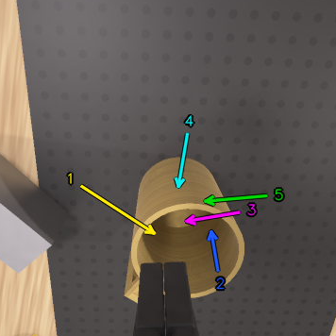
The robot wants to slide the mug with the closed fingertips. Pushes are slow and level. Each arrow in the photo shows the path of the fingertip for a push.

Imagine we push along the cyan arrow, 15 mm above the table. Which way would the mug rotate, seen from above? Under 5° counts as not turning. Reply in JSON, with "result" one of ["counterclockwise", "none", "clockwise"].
{"result": "none"}

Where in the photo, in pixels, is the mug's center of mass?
[176, 220]

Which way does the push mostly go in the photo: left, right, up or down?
down
